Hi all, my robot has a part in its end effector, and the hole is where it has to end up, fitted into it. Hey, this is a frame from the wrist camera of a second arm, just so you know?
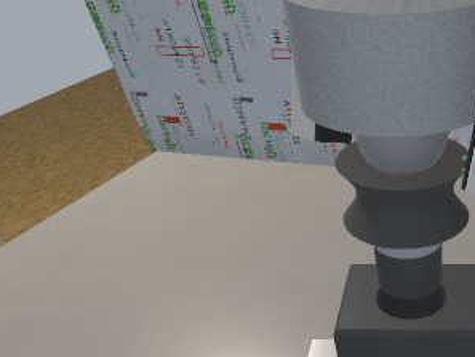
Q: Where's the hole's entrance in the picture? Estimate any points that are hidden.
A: (411,296)

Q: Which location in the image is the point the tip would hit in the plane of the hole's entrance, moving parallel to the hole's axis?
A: (411,296)

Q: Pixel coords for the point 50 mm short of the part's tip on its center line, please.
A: (396,43)

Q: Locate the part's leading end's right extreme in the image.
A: (440,279)

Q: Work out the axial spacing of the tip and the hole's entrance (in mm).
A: 4.8 mm

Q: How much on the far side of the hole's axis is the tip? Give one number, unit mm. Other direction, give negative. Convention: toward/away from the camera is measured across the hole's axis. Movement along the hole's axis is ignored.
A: 0.0

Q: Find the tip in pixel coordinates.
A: (410,280)

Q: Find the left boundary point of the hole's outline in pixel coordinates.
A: (375,298)

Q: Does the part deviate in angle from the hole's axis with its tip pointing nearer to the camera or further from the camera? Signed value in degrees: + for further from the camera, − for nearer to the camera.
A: 0

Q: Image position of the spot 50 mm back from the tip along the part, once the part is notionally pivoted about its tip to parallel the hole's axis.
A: (396,43)

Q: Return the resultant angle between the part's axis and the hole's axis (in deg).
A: 0 degrees
